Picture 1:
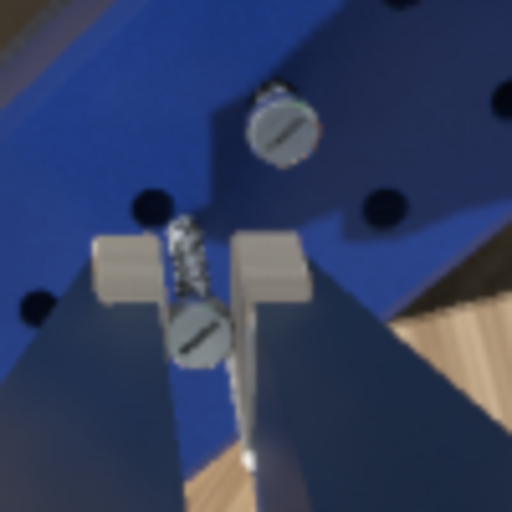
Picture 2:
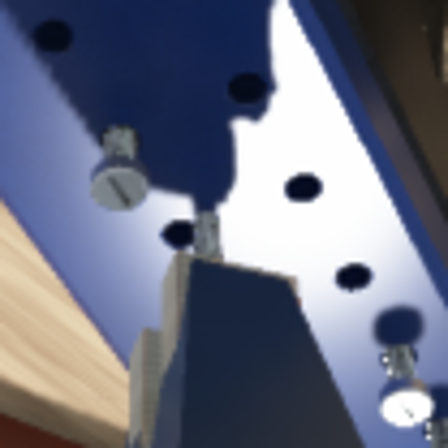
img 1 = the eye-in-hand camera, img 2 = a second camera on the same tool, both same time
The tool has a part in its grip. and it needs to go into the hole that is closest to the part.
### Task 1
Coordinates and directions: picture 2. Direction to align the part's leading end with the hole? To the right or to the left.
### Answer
left
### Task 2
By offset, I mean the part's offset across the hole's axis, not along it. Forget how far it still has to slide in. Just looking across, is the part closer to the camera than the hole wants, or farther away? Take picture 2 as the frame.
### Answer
closer
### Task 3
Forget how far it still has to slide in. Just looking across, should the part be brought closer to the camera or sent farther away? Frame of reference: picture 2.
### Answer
farther away
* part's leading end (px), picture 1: (184, 231)
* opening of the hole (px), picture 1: (154, 209)
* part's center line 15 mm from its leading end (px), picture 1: (194, 304)
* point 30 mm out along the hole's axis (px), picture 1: (170, 365)
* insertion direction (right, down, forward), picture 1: [0.11, -0.41, 0.90]
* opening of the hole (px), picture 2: (180, 234)
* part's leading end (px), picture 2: (207, 221)
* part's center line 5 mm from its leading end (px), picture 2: (208, 253)
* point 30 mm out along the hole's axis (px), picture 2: (185, 446)
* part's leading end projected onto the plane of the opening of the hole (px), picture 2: (207, 221)
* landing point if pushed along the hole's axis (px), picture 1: (184, 231)
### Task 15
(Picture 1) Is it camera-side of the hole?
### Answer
No.
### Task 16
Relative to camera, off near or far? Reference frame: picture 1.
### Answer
Far
